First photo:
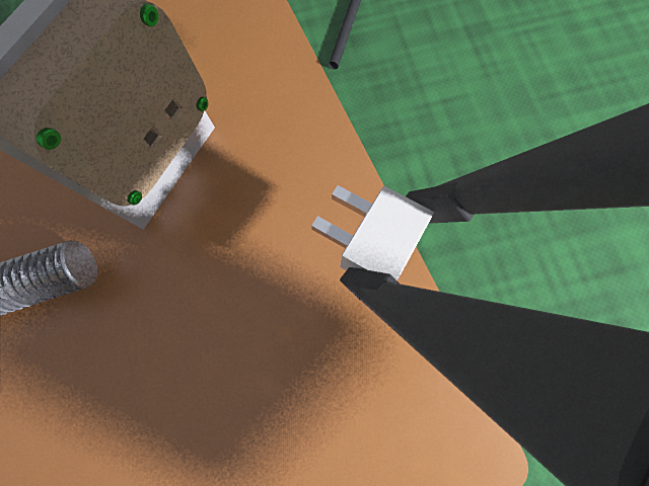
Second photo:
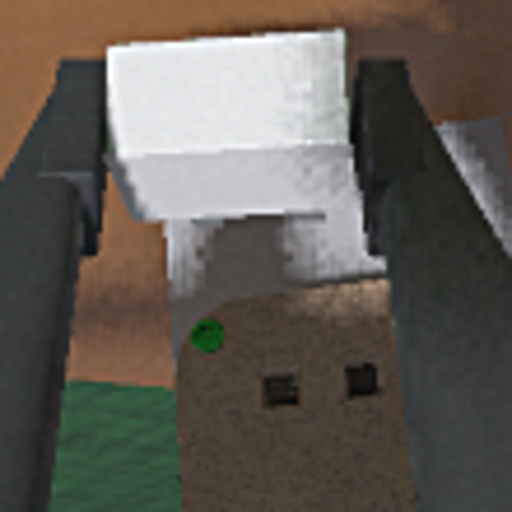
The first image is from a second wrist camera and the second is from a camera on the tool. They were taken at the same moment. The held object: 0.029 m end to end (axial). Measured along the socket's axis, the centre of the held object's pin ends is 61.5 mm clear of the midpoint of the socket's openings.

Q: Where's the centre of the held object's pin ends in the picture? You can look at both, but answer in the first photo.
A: (324, 207)

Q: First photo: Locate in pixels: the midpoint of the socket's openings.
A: (163, 123)

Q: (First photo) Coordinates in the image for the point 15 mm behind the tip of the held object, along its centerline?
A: (367, 230)

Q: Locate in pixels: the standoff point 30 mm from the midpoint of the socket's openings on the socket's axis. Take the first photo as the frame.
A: (238, 161)

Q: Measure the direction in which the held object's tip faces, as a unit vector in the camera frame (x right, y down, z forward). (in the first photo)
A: [-0.86, -0.49, 0.15]

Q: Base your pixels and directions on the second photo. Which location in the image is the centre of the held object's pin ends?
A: (259, 209)

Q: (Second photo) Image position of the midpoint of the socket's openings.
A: (320, 383)

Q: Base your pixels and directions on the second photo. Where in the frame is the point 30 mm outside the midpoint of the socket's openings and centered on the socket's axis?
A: (294, 316)

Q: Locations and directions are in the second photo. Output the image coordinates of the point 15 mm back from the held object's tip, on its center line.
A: (243, 152)

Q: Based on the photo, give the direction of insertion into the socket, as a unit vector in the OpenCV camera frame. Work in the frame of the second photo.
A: [0.16, 0.52, 0.84]

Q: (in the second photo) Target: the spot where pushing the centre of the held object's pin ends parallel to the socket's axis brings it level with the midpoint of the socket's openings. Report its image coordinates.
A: (319, 368)

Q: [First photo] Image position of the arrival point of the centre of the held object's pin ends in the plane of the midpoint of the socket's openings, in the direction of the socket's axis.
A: (166, 127)

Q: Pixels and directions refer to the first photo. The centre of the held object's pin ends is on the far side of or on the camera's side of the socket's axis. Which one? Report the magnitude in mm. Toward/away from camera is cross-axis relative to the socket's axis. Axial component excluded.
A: 2.1 mm to the far side

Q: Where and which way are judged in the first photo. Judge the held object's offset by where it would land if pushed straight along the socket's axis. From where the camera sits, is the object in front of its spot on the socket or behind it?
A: behind

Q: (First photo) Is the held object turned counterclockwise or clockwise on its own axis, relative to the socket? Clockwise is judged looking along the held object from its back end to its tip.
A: Clockwise

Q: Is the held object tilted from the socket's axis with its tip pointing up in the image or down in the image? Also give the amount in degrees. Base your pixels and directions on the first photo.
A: 2° up

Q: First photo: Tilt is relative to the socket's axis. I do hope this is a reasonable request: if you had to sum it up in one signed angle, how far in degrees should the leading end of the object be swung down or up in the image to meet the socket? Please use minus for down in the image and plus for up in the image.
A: -2°
